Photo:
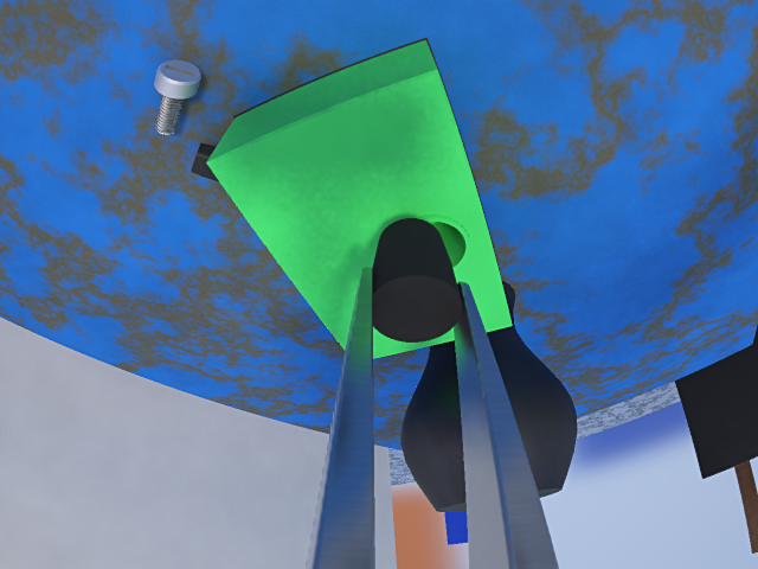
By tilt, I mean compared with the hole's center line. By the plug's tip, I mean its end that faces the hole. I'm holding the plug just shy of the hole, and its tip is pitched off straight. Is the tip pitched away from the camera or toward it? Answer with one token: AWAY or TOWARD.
AWAY
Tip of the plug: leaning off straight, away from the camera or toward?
Away
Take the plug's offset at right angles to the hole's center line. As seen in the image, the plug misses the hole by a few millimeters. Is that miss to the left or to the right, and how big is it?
To the left, 7.9 mm
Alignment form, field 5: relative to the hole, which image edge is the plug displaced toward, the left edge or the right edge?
Left edge
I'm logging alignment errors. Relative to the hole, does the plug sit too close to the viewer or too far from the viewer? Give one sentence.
It sits too close to the viewer.
